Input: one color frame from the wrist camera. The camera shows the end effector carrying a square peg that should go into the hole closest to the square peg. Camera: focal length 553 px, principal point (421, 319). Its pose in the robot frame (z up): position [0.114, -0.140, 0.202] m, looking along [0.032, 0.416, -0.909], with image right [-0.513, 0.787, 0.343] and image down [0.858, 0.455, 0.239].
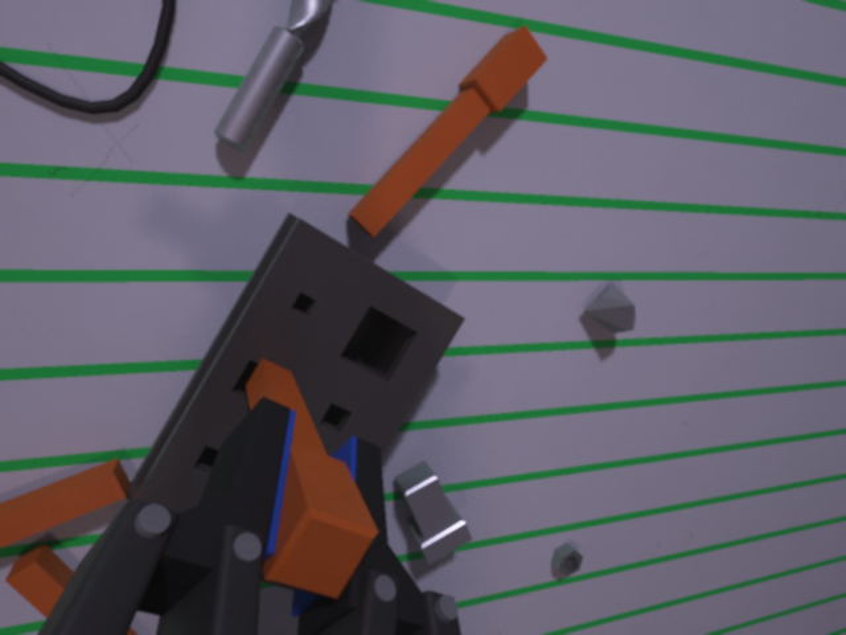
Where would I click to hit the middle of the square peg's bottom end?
(268, 378)
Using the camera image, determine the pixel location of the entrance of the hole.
(257, 383)
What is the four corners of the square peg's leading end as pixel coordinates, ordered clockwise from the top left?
(262, 358), (291, 371), (274, 398), (245, 386)
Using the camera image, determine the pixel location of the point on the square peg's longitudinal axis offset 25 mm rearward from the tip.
(278, 409)
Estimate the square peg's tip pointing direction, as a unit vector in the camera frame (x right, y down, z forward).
[-0.36, -0.24, 0.90]
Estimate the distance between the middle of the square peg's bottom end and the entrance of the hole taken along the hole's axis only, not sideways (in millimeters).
0
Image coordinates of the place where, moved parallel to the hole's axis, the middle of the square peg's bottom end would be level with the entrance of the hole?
(268, 378)
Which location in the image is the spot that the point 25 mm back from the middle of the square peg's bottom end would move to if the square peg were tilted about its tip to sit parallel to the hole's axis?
(276, 409)
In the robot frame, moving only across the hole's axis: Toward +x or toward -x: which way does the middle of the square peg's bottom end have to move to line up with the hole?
+x
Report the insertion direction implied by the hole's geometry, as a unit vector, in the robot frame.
[0.00, 0.00, -1.00]
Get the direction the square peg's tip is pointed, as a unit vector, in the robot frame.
[0.00, -0.02, -1.00]
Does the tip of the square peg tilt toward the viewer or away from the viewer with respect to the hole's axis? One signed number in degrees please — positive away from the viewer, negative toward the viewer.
0
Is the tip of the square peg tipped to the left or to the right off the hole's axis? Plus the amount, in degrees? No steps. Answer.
1 degree left
